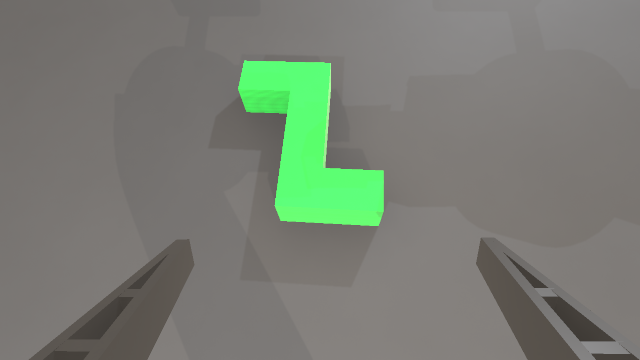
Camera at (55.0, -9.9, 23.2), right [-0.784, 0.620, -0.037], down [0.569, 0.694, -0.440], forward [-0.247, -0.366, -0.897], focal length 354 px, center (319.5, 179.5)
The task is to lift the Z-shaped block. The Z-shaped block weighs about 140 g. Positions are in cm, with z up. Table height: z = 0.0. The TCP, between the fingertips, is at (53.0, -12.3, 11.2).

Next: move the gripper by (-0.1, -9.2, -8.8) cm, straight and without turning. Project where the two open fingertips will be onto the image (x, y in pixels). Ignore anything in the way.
(173, 178) and (320, 176)

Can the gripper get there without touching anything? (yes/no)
no

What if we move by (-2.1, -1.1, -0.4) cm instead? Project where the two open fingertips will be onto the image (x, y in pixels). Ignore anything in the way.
(229, 200) and (489, 197)

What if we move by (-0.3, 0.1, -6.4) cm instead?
(243, 283) and (437, 282)
